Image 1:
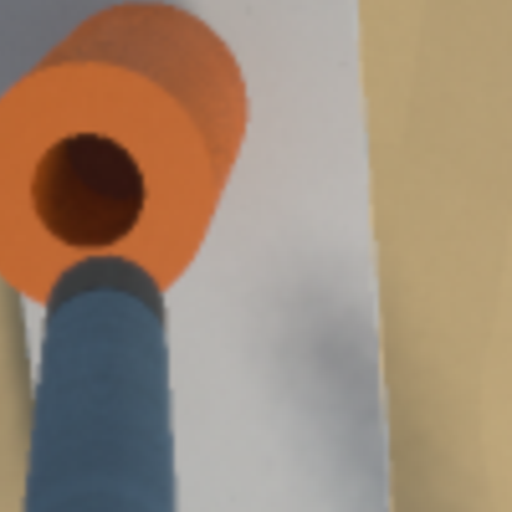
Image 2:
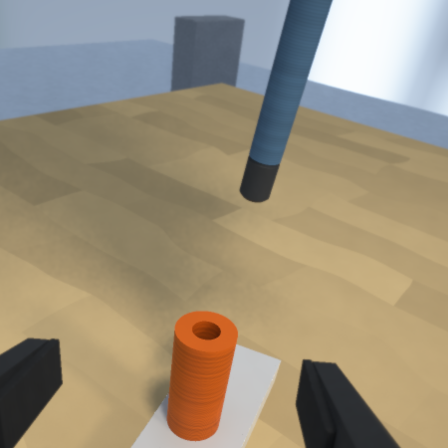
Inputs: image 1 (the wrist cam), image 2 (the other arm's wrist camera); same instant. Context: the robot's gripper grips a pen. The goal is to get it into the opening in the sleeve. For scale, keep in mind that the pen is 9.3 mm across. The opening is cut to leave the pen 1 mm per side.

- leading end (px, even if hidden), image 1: (105, 310)
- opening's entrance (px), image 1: (88, 191)
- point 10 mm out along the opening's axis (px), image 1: (75, 210)
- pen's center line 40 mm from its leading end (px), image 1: (101, 472)
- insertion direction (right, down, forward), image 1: [0.10, -0.40, 0.91]
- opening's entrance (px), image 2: (206, 330)
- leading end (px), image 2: (253, 196)
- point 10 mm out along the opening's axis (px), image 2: (209, 309)
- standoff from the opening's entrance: 56.2 mm
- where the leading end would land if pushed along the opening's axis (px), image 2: (226, 337)
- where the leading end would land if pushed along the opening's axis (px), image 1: (171, 183)
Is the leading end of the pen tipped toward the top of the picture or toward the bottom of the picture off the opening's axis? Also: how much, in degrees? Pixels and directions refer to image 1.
up, 2°
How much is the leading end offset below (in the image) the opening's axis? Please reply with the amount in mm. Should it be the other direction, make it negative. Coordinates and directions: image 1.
-1.0
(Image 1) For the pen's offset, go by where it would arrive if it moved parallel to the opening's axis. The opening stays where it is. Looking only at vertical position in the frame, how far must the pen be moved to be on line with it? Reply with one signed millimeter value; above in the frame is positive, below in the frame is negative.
-1.0 mm
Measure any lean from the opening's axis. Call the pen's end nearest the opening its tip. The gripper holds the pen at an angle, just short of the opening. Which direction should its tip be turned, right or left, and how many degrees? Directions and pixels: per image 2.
Right, 5 degrees
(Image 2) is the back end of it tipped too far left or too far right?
right
